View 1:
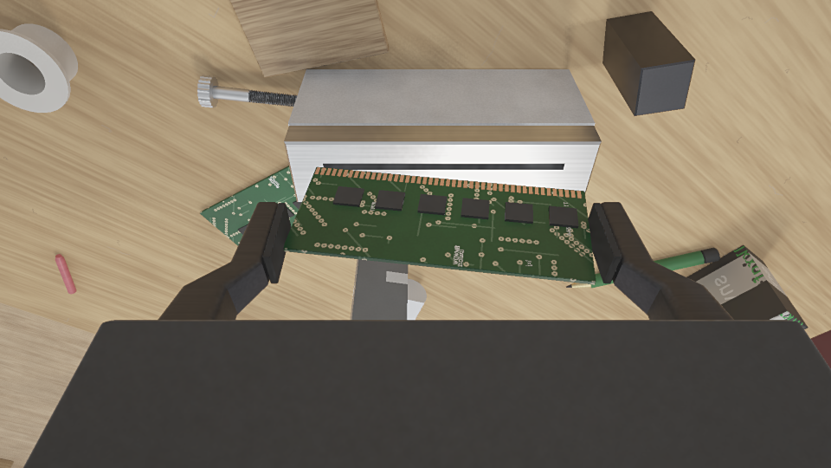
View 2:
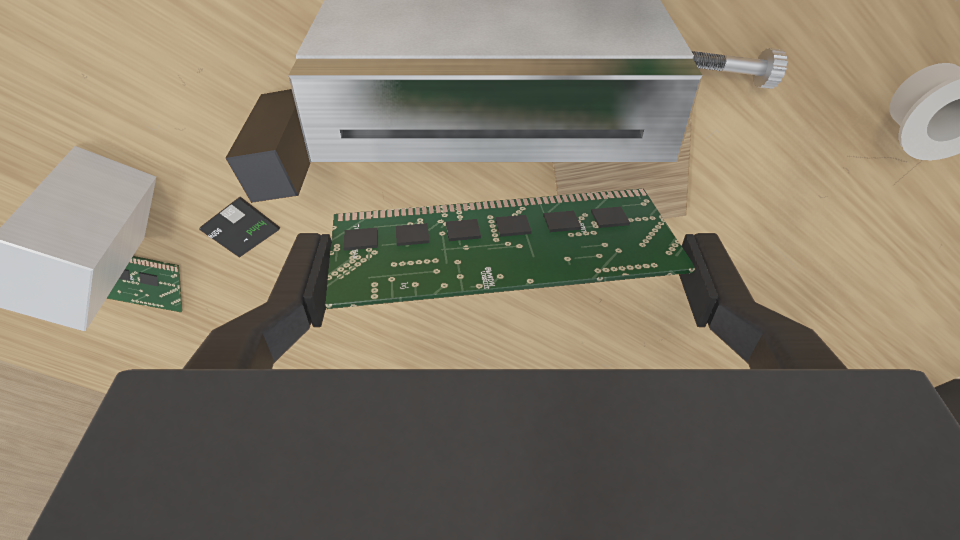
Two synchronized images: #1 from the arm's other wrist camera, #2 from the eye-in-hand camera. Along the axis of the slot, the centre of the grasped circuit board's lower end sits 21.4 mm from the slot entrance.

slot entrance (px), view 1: [443, 166]
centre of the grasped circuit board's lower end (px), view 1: [447, 179]
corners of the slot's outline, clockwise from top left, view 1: [325, 163], [562, 163], [560, 169], [326, 169]
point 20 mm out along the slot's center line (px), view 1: [446, 199]
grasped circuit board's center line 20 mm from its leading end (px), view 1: [441, 221]
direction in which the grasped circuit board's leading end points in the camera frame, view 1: [0.14, -0.74, 0.66]
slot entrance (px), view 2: [491, 134]
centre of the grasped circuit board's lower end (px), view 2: [492, 202]
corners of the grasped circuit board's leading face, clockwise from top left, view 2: [342, 212], [635, 188], [635, 193], [342, 217]
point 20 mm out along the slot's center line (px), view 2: [492, 171]
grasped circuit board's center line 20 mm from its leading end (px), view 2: [504, 243]
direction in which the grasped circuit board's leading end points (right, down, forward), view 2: [-0.14, -0.65, 0.75]
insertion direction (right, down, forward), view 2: [0.00, -0.70, 0.71]
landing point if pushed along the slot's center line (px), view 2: [491, 161]
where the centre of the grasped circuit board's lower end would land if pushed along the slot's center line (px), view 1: [444, 144]
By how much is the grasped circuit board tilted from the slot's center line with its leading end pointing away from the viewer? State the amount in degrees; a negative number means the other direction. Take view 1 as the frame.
-3.2
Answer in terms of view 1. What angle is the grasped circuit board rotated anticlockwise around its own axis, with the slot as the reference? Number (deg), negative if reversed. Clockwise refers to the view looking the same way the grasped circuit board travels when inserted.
0.0
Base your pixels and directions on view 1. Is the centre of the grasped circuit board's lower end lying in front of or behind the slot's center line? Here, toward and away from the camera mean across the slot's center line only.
in front
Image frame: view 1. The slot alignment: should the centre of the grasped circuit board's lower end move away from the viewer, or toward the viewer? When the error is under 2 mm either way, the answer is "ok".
away
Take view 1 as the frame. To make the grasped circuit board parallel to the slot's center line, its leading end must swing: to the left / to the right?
left
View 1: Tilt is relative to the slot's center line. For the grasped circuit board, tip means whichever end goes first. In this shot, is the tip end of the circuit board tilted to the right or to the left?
It's tilted to the right.
